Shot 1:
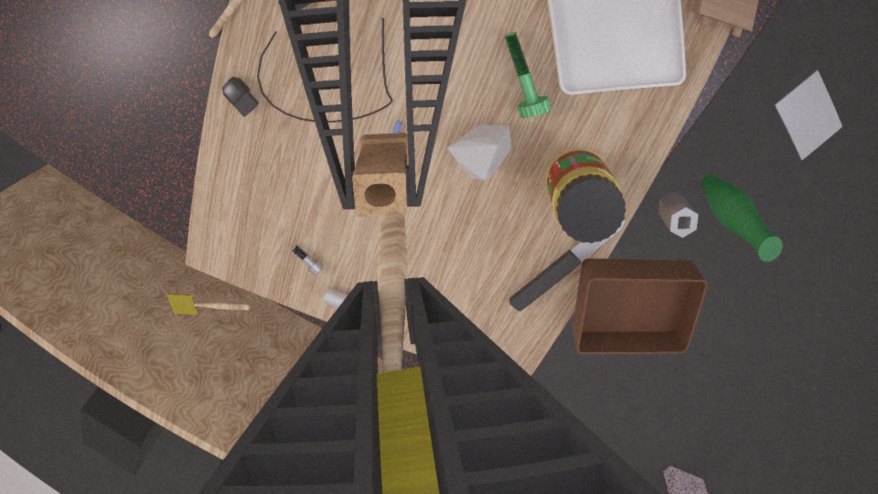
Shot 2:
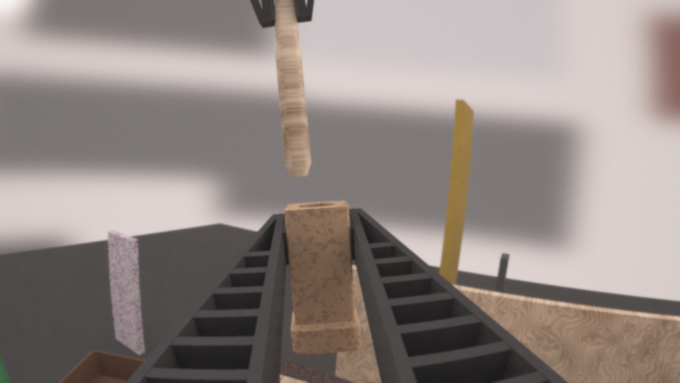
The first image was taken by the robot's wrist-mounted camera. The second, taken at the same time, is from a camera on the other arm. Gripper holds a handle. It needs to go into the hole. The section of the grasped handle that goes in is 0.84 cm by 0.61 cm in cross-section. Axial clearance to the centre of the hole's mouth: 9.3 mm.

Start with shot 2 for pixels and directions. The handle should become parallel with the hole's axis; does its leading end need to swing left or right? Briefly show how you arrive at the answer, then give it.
Leading end at (299, 175)
50 mm back along its center line: (286, 23)
If it were straight, that would be at (290, 24)
The difference has a component of 4.1 px left
At about 3.06 px/mm, that's 4.1 / 3.06 = 1.3 mm
Its rear end leans asin(1.3 / 50) = 1° that way, so its leading end points right
Answer: left
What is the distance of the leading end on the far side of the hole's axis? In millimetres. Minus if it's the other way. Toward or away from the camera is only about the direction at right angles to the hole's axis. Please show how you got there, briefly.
Shot 2: leading end at (299, 175), hole at (316, 205)
Shot 1: leading end at (393, 215), hole at (380, 195)
Let g be the gap along the axis, d the offset away from shot 2's camera, and s the offset to the right in shot 2
s ≈ -4.8 mm
In shot 2 it looks 9.7 mm out along the axis: 0.99 g + 0.12 d = 9.7
In shot 1 it looks 6.3 mm out along the axis: 0.4 g + 0.89 d + 0.19 s = 6.3
Solving: g = 9.3 mm, d = 3.9 mm
Answer: +3.9
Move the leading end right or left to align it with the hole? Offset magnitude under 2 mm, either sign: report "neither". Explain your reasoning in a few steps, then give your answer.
Leading end at (299, 175), hole at (316, 205)
Gap along the axis ≈ 9.3 mm
Pushed straight in, it lands at (301, 204)
Its miss has a component of 15.0 px left
Scale that way ≈ 3.16 px/mm
Offset = 15.0 / 3.16 = 4.7 mm
Answer: right
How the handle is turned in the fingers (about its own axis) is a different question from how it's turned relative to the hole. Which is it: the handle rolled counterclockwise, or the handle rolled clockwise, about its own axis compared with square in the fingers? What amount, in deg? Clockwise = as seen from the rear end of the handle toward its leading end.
9 degrees counterclockwise
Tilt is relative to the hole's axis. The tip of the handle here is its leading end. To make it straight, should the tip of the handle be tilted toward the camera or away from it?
The tip should be tilted 2° toward the camera.
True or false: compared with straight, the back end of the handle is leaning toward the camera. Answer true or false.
true
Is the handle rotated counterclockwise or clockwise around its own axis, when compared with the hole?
counterclockwise
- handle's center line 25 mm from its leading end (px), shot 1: (392, 249)
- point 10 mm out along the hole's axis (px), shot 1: (378, 206)
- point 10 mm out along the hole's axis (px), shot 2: (314, 173)
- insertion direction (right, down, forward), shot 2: [0.06, 0.99, 0.09]
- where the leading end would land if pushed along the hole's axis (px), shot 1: (394, 204)
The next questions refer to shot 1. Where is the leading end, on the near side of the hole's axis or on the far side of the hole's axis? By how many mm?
3.0 mm to the far side
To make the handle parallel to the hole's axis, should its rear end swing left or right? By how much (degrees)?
1 degree left
